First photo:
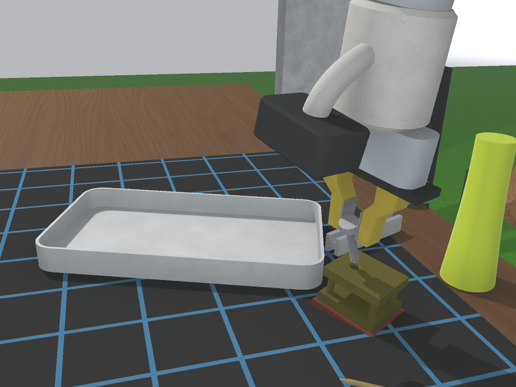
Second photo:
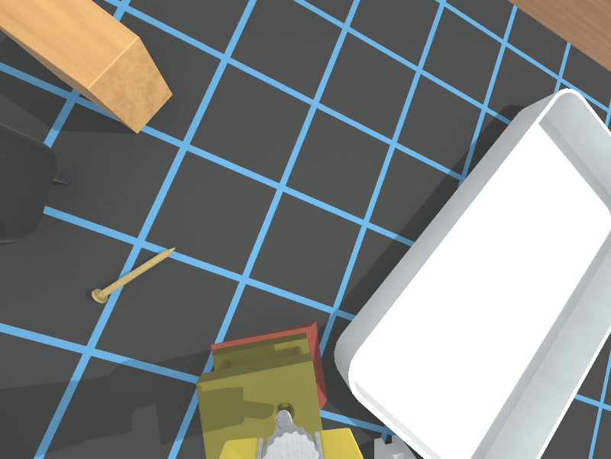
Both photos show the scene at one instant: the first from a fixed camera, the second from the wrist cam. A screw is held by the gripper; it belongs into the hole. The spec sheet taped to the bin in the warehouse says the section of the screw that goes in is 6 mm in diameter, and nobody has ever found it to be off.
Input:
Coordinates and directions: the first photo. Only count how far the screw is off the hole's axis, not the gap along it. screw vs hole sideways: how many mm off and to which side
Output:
1.1 mm, left
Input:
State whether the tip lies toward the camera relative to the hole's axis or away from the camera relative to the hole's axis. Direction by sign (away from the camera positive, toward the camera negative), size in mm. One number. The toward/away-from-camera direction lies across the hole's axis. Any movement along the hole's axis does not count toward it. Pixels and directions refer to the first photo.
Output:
-1.8
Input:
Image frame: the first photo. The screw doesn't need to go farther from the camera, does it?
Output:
Yes, it does.
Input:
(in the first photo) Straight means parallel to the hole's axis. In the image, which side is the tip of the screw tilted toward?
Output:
Right
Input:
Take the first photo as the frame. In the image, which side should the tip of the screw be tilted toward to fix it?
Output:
Left
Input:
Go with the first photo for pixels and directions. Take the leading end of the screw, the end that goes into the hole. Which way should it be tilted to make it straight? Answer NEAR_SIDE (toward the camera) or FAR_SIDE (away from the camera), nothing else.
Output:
NEAR_SIDE
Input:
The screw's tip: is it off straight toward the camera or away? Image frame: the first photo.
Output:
Away, by 16°.
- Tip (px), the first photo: (355, 260)
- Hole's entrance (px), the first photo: (355, 266)
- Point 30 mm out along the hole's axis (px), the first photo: (363, 230)
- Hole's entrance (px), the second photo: (283, 413)
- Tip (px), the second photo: (283, 418)
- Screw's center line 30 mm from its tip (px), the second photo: (288, 456)
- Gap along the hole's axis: 5.7 mm
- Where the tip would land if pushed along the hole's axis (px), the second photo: (283, 408)
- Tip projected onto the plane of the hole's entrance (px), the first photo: (353, 267)
